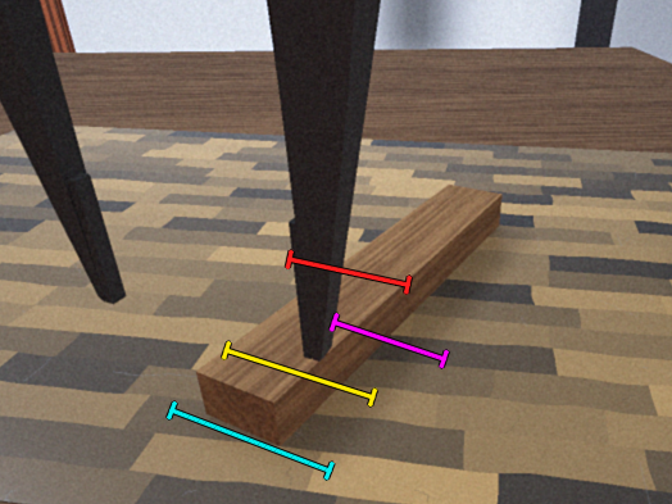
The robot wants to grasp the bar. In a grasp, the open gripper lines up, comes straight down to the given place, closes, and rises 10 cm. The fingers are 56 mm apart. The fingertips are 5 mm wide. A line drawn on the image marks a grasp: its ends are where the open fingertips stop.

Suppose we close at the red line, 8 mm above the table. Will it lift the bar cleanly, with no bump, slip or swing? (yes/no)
no
